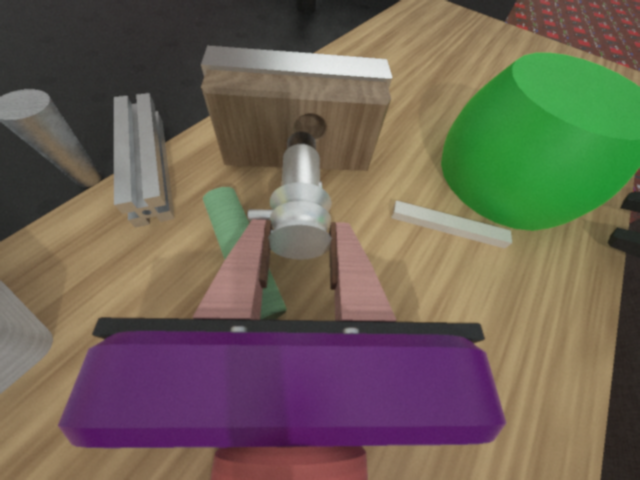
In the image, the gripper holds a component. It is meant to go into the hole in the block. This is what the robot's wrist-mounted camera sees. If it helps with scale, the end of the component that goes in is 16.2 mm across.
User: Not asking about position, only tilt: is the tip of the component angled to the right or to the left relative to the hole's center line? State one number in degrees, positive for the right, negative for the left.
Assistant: 0
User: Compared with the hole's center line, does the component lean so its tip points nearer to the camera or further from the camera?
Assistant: Further
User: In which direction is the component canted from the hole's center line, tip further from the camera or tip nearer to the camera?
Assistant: Further
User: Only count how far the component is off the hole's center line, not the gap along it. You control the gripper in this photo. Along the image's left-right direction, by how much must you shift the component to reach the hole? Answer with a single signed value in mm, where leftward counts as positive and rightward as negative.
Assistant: -5.0 mm
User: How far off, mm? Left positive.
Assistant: 5.0 mm
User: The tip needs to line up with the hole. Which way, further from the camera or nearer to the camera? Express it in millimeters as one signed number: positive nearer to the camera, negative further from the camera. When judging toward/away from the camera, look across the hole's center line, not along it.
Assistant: 8.5
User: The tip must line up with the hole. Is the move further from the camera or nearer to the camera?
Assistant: Nearer
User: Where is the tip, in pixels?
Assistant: (301, 143)
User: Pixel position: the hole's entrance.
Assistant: (310, 128)
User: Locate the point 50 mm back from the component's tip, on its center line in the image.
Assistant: (300, 212)
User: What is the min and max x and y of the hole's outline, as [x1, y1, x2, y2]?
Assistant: [295, 114, 326, 141]
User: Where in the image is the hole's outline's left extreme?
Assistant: (295, 128)
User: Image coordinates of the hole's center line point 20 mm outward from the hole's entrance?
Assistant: (311, 154)
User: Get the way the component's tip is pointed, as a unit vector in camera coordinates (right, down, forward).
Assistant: [-0.03, -0.84, 0.54]
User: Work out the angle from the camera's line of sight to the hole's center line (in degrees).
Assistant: 37 degrees
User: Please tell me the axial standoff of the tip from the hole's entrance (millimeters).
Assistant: 1.7 mm
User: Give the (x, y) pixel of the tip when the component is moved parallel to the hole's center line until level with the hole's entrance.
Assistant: (301, 141)
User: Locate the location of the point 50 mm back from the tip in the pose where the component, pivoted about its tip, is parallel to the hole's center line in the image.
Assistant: (301, 215)
